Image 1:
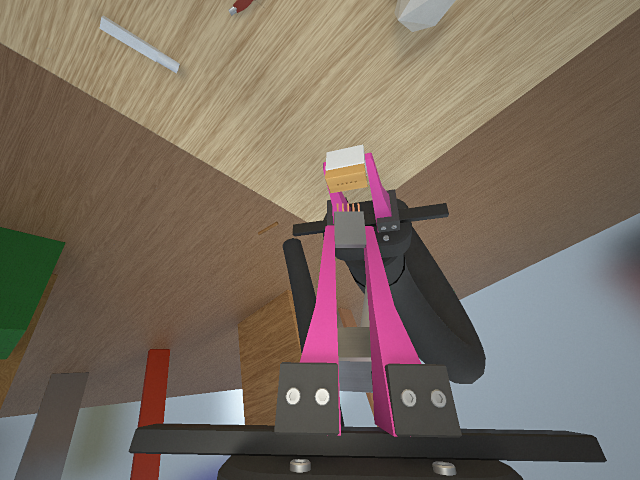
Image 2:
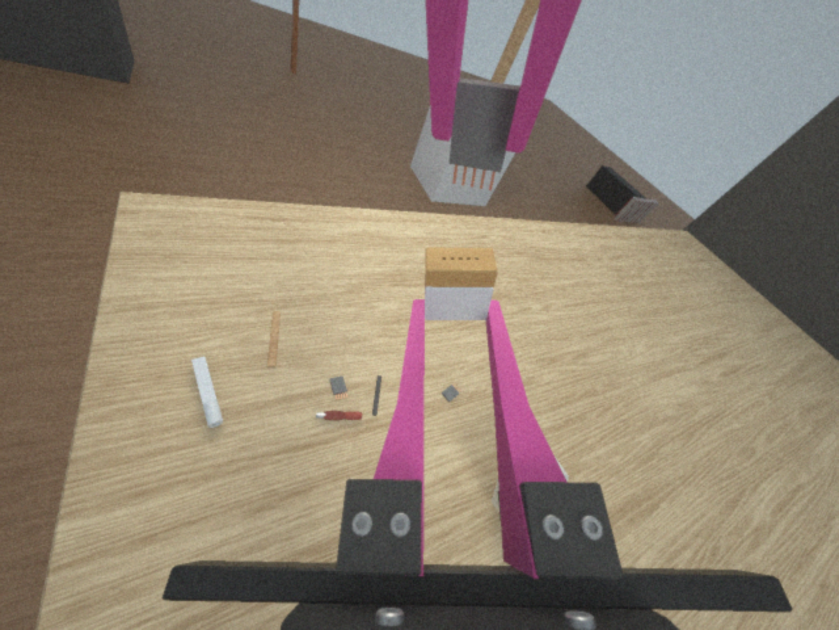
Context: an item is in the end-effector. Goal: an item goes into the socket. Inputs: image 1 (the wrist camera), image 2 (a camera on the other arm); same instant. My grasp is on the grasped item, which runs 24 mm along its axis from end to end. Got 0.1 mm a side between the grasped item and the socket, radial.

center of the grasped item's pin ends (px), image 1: x=347, y=203
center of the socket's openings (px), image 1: x=346, y=183
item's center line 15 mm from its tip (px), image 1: x=349, y=229
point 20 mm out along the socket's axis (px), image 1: x=346, y=211
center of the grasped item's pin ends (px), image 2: x=472, y=186
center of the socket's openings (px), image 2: x=460, y=258
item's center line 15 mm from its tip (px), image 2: x=481, y=127
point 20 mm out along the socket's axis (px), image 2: x=467, y=199
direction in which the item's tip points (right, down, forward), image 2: [-0.03, 0.63, 0.78]
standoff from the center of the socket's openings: 20.5 mm
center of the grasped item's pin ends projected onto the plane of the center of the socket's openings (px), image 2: x=464, y=247
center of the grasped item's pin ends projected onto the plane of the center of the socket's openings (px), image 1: x=347, y=174
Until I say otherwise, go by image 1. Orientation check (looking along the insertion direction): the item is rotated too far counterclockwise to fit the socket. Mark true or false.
False
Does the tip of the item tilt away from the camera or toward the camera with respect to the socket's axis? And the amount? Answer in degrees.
toward, 1.8°
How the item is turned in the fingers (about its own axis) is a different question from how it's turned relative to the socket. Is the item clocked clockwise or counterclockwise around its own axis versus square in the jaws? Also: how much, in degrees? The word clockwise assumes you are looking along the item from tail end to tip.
0.0°
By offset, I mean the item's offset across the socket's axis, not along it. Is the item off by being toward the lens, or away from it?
Toward the lens, 6.0 mm.
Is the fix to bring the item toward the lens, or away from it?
Away from the lens, 6.0 mm.
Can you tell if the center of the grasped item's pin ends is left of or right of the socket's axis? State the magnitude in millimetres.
right, 0.5 mm
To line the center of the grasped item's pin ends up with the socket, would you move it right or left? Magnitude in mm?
left, 0.5 mm
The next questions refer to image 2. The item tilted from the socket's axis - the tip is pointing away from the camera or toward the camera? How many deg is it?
away, 1.9°
